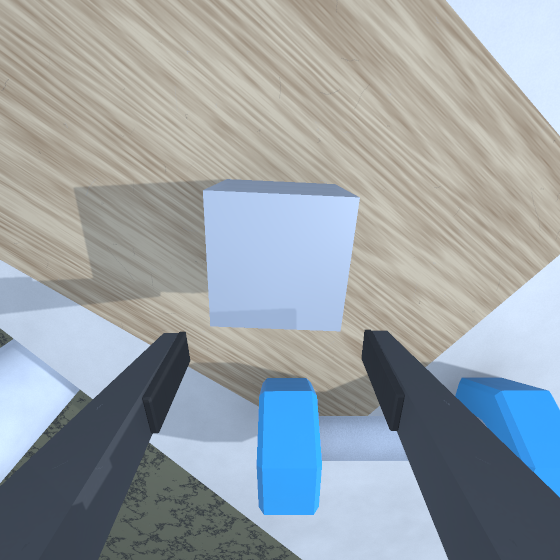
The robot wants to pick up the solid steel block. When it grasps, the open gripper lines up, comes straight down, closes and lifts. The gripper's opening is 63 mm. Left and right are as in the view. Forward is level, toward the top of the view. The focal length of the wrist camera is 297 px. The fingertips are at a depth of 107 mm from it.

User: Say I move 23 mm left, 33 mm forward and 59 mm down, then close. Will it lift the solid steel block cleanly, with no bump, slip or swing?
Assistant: No
